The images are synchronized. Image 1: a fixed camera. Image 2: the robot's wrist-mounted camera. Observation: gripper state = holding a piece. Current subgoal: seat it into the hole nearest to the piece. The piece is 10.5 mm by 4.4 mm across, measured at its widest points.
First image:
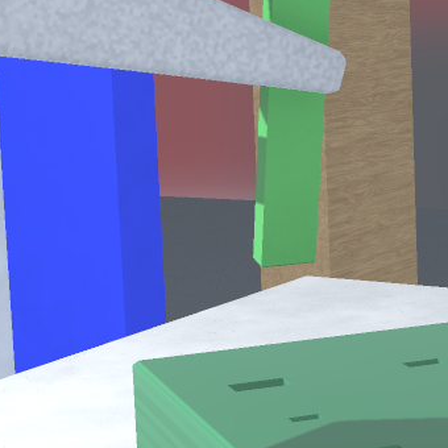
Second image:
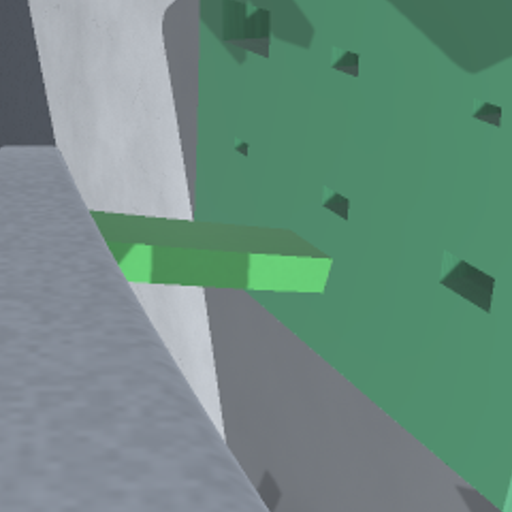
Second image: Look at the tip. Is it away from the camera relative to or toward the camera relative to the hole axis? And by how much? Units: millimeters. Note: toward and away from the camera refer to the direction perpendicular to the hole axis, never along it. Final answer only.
Away, 0.3 mm
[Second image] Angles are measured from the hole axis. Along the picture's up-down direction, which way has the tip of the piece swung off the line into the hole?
Downward
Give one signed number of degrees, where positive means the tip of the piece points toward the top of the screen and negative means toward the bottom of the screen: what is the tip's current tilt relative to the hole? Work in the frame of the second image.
-11.5
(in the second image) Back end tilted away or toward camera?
toward
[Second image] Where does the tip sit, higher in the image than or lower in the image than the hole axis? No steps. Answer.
Higher
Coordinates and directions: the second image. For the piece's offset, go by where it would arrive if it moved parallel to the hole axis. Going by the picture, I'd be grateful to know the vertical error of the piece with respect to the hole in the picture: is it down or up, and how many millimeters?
Up, 7.0 mm
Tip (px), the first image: x=284, y=261
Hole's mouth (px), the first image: x=259, y=384
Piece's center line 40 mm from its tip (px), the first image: x=294, y=46
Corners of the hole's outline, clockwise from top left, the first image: x=227, y=385, x=282, y=377, x=292, y=384, x=235, y=391
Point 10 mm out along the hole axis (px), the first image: x=257, y=332
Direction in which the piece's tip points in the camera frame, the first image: [-0.03, 0.94, 0.33]
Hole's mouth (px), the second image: x=466, y=280
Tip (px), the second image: x=308, y=260
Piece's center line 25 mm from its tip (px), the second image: x=126, y=246
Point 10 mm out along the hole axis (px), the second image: x=408, y=294
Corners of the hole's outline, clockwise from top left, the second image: x=443, y=249, x=494, y=278, x=489, y=313, x=439, y=282
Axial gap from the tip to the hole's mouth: 24.0 mm
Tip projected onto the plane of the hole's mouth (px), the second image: x=454, y=230
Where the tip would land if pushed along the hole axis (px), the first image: x=289, y=390
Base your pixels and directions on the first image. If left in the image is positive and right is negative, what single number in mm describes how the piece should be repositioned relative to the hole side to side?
+5.5 mm
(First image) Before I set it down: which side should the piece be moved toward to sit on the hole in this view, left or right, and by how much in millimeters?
Left, 5.5 millimeters
